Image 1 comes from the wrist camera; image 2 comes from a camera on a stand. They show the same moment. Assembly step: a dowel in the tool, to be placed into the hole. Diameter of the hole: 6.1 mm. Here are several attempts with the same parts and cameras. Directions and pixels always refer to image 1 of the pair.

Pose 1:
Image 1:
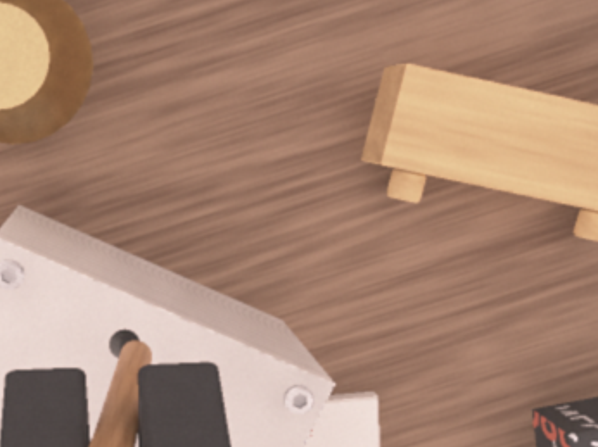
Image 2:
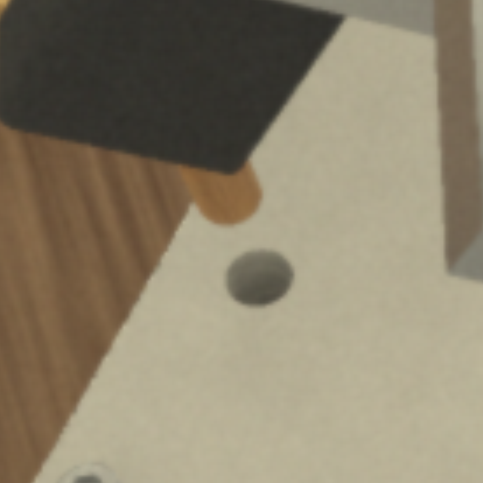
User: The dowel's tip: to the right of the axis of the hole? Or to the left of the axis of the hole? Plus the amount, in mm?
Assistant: right, 1.9 mm
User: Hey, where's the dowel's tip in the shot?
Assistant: (136, 356)
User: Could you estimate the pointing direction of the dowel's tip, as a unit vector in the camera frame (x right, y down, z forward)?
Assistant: [0.09, -0.14, 0.99]
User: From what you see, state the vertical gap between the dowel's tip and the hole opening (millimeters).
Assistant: 10.6 mm

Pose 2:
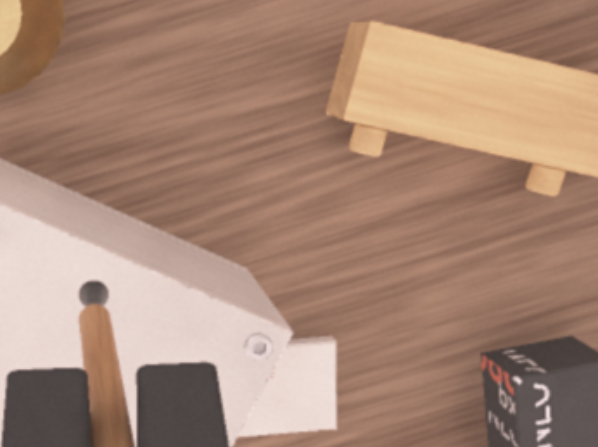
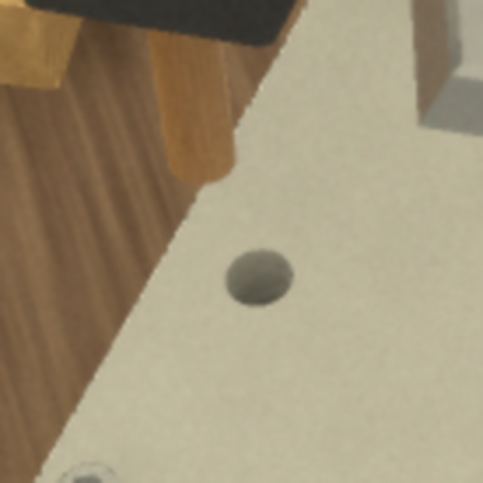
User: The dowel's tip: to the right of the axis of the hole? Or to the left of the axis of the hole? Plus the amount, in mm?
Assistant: left, 0.2 mm
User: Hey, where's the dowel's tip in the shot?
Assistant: (94, 319)
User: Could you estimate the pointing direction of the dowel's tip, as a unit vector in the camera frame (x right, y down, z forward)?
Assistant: [-0.08, -0.34, 0.94]
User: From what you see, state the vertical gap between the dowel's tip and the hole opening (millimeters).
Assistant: 19.9 mm

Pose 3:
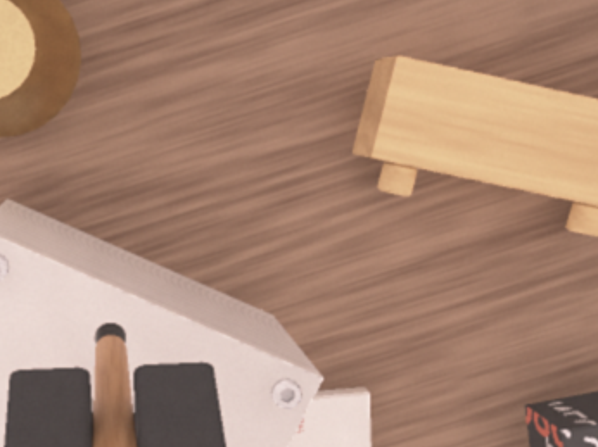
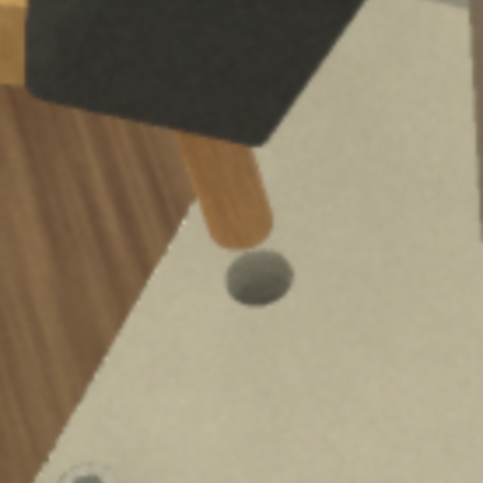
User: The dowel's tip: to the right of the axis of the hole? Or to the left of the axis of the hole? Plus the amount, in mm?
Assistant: 0.0 mm
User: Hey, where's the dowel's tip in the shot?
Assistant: (110, 350)
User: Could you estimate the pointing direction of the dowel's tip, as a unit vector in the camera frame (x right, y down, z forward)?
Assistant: [-0.02, -0.17, 0.99]
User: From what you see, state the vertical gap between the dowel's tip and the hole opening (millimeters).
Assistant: 9.0 mm

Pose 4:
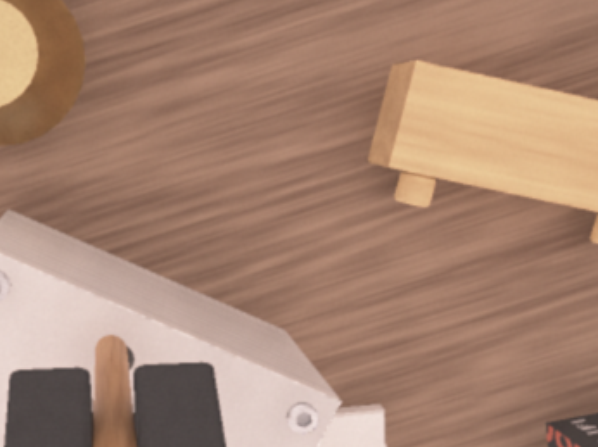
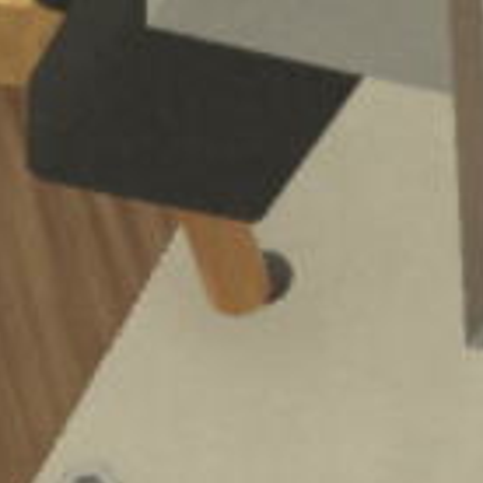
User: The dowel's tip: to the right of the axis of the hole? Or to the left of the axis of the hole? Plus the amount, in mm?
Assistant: left, 1.1 mm
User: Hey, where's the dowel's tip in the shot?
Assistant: (110, 350)
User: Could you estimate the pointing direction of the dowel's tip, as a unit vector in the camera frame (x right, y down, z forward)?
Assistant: [-0.02, -0.17, 0.98]
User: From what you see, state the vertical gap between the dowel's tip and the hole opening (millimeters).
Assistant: 0.1 mm

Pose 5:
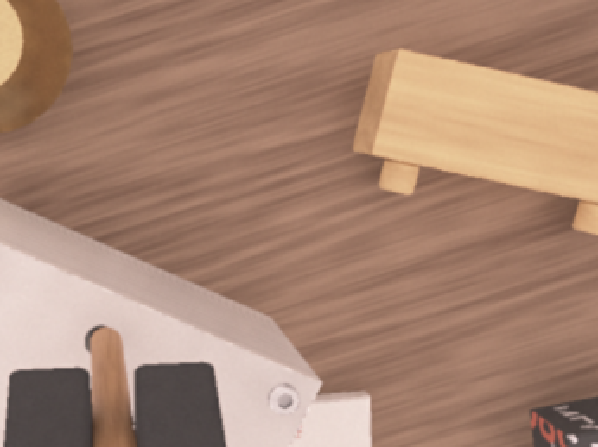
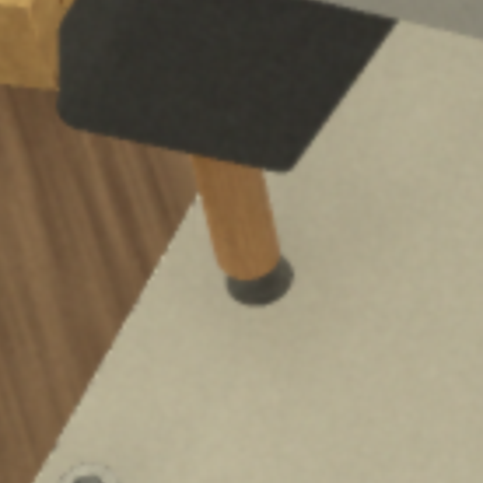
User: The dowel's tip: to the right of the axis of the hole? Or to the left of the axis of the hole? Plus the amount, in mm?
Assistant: right, 1.0 mm
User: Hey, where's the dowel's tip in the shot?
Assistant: (106, 342)
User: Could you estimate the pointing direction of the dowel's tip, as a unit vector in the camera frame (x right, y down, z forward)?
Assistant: [-0.04, -0.21, 0.98]
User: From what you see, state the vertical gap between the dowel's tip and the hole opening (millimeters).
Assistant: 2.7 mm
